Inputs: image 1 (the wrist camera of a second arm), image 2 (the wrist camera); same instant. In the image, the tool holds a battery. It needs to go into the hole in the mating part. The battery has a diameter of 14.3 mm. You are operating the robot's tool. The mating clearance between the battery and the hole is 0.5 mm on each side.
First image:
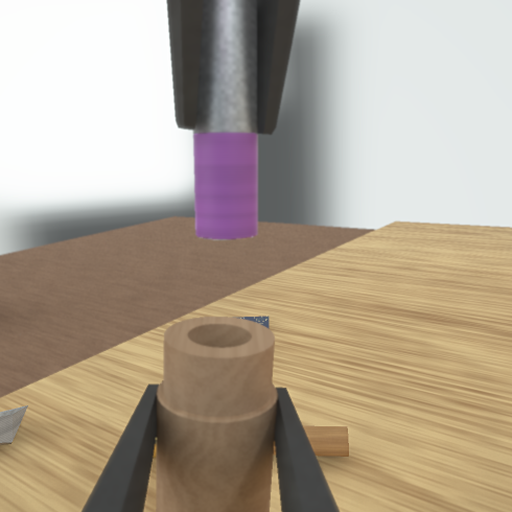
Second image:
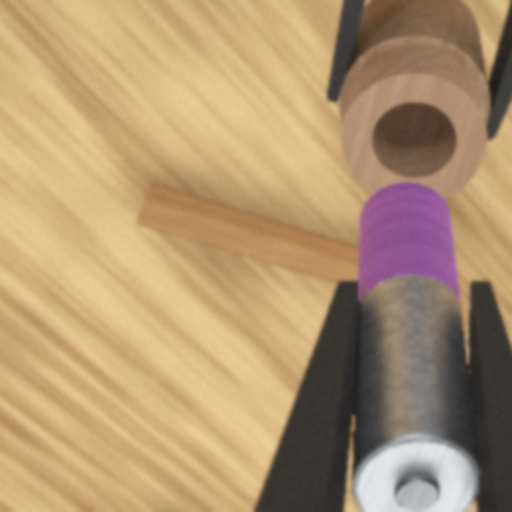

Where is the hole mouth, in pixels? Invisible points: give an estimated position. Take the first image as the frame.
(219, 335)
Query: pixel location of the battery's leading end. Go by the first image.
(226, 235)
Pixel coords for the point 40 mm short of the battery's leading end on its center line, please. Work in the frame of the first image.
(223, 51)
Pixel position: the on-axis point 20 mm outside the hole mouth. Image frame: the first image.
(222, 253)
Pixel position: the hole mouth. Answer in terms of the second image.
(414, 140)
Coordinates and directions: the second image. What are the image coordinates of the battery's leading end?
(405, 219)
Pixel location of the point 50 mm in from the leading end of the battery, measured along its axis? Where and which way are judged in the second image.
(417, 486)
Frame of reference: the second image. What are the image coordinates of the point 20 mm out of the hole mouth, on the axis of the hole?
(413, 198)
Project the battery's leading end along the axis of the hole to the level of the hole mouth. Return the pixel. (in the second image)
(407, 148)
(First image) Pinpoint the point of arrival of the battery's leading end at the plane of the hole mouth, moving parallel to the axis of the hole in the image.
(223, 332)
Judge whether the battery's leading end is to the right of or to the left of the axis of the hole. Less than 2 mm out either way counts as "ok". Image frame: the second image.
ok
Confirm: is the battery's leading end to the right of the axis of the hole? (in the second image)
no
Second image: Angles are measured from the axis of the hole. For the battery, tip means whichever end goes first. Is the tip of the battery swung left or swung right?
It's swung left.
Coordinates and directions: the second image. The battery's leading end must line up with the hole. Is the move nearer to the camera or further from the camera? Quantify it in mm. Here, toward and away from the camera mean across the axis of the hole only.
nearer, 2 mm
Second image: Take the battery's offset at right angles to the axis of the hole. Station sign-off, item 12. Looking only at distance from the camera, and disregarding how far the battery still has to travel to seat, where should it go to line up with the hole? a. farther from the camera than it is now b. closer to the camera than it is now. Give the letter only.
b
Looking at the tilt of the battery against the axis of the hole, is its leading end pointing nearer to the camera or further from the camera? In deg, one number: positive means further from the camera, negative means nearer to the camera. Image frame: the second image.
-2.7
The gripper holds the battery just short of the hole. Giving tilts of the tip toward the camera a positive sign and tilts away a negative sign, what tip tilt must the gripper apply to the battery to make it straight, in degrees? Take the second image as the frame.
-2.7°
